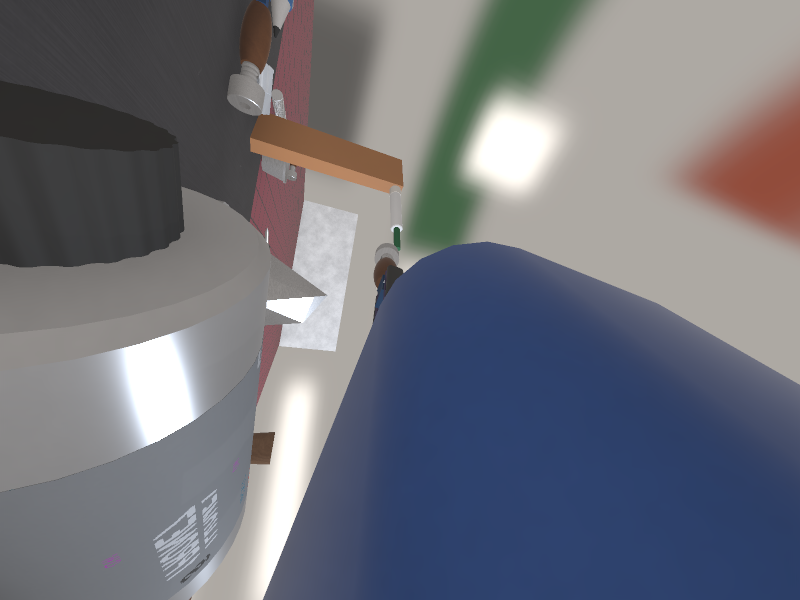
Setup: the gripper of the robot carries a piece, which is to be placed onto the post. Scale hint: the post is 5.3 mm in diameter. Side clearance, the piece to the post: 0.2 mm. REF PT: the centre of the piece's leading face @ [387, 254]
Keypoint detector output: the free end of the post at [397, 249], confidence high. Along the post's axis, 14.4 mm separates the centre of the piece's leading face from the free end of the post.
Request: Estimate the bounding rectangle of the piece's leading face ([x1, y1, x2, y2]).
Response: [375, 242, 398, 265]
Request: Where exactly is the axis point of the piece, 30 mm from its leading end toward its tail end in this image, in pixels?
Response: [386, 269]
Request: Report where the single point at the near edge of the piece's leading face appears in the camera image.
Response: [386, 242]
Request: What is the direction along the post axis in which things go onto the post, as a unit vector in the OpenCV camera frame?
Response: [-0.03, -0.87, 0.50]
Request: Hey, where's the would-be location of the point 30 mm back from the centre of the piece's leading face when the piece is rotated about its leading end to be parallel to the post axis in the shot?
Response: [387, 289]
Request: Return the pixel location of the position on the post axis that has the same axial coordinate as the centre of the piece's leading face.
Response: [397, 263]
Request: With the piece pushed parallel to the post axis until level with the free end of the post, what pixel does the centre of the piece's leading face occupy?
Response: [387, 239]
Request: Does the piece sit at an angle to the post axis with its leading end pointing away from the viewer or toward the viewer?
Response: away
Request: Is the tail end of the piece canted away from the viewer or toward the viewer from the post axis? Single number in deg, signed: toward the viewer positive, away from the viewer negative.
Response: +32.6
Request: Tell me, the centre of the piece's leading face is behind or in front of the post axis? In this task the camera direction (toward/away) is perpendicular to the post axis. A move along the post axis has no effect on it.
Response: in front
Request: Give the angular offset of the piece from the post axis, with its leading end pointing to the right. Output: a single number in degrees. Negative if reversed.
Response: +0.8
